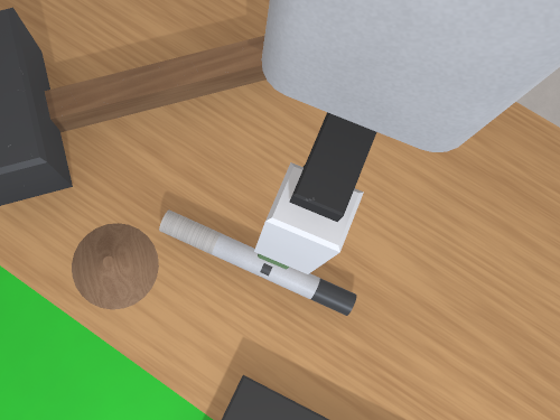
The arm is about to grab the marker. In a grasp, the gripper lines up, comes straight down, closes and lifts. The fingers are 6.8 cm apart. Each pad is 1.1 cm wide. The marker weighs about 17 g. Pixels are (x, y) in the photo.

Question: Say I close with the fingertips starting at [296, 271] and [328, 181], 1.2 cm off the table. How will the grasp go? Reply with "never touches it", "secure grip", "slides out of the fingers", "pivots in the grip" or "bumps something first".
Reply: bumps something first
